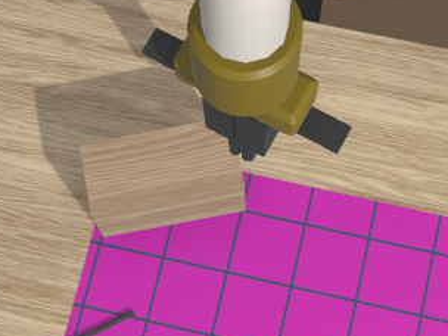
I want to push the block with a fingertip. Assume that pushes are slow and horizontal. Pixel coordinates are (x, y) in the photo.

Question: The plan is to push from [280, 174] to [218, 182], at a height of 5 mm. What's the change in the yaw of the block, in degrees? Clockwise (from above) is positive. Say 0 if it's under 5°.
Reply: 0

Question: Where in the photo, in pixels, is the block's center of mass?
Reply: [165, 178]
